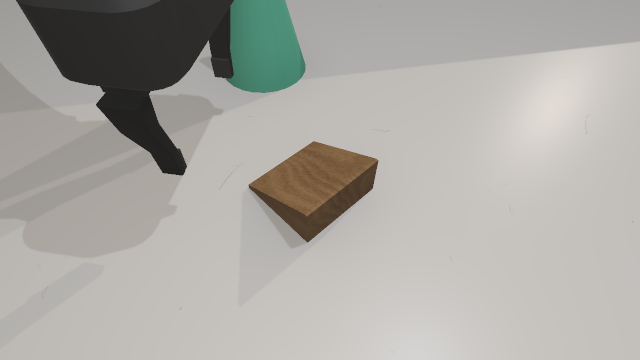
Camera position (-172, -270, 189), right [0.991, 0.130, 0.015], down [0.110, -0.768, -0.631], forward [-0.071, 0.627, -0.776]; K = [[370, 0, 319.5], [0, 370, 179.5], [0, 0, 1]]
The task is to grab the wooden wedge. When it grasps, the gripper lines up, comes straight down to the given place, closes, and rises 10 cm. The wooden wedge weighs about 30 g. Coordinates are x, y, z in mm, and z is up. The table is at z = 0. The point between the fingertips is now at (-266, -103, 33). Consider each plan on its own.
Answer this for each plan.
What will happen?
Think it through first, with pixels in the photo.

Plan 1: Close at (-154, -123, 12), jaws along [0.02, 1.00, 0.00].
Open fingertips: (372, 238) and (379, 135)
Their height above the table: 12 mm
Way in: clear.
The fingers overlap it by 15 mm from their tips.
They meet a corner or a slope.
That's too steep for friction to hold.
Answer: It slips out as the fingers close.

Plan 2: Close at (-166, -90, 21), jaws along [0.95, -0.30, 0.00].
Open fingertips: (304, 114) and (422, 152)
Their height above the table: 21 mm
Way in: clear.
Between the pads: nothing. They close 13 mm to the side of it.
Answer: The fingers miss it, and close on air.
